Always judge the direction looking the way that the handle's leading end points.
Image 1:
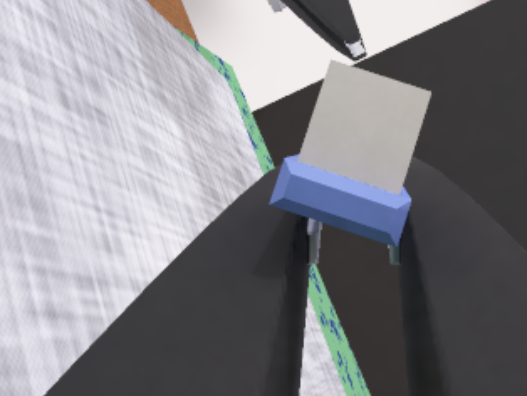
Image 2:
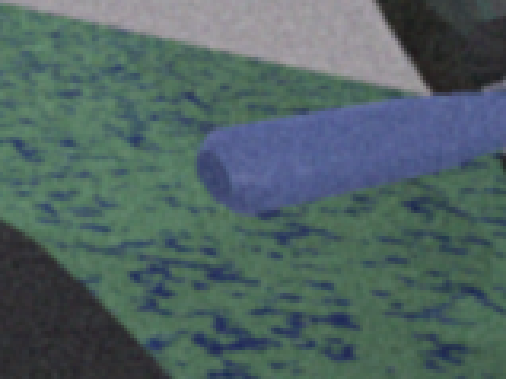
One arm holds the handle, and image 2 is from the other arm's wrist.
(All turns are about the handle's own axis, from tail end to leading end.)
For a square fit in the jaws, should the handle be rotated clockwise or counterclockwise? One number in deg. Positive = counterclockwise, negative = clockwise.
18.0
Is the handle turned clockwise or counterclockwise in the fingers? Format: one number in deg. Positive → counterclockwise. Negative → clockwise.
-18.0
